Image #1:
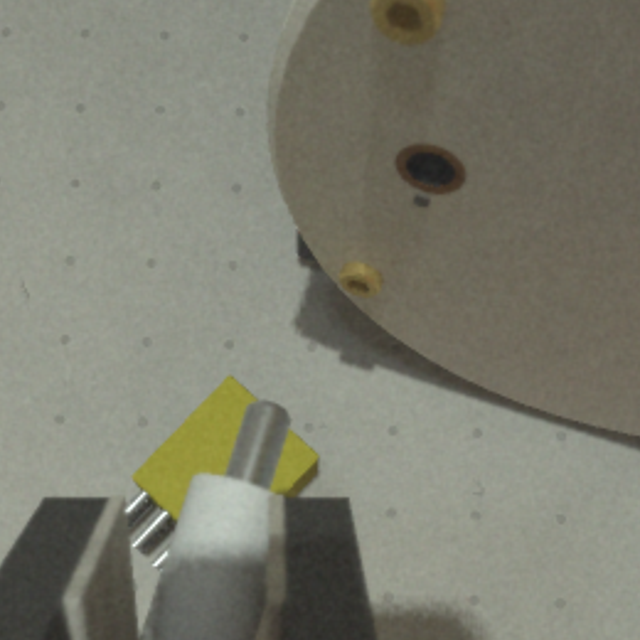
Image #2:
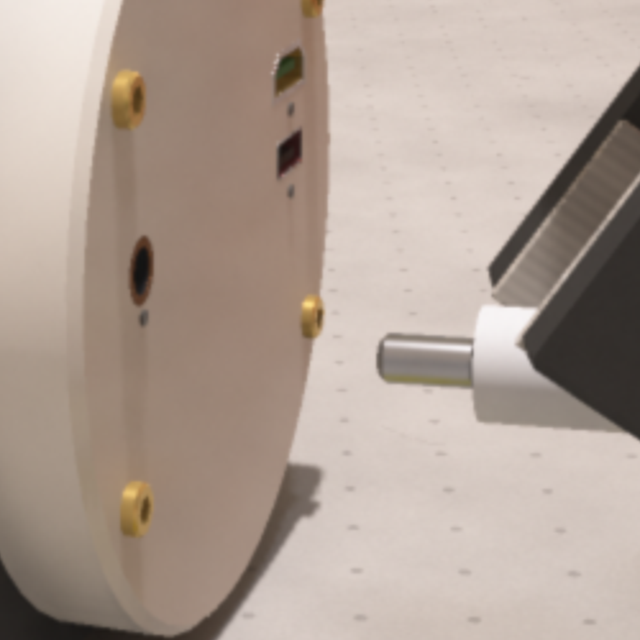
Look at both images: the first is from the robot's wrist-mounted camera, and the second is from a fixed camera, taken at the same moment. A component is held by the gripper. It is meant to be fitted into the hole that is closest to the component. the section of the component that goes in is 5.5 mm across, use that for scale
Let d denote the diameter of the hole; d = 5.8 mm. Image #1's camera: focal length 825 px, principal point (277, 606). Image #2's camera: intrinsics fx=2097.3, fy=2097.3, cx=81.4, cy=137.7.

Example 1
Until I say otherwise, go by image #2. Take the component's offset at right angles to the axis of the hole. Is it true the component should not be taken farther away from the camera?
No

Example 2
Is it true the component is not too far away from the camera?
Yes

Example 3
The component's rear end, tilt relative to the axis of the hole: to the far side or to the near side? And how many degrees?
Far side, 0.9 degrees
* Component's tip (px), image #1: (271, 407)
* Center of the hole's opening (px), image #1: (430, 169)
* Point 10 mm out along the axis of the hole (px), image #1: (404, 248)
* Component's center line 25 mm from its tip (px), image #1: (206, 610)
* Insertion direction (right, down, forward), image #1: [0.32, -0.94, 0.09]
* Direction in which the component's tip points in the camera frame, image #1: [0.29, -0.95, 0.11]
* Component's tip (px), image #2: (380, 357)
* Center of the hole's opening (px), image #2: (141, 271)
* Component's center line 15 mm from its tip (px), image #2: (520, 366)
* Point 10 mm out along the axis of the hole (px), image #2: (222, 278)
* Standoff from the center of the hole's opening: 31 mm
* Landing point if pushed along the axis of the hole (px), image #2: (115, 331)
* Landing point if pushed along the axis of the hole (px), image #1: (351, 171)
